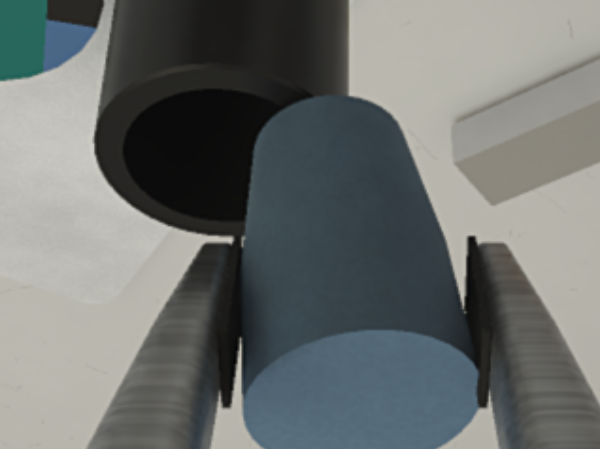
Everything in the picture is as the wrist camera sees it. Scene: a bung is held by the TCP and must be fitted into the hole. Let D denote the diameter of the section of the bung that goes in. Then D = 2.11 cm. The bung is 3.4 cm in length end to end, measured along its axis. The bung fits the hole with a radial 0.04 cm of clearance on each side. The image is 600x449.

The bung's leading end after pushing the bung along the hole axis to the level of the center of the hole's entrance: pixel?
[330, 137]
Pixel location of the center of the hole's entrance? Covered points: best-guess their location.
[221, 159]
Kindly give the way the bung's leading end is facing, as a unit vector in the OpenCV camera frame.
[-0.10, -0.77, 0.63]
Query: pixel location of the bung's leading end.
[329, 152]
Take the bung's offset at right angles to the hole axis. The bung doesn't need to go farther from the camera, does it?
Yes, it does.
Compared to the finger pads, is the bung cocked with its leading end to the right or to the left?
Left
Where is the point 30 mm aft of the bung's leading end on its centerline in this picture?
[359, 374]
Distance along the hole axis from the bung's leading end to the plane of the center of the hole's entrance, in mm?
2.2 mm
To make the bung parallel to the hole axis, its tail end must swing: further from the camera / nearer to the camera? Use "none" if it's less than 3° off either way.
Further
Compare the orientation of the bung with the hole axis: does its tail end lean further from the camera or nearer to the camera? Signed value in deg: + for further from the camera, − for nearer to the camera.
-4
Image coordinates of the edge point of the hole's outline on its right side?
[319, 164]
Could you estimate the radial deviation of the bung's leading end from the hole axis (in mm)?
12.6 mm
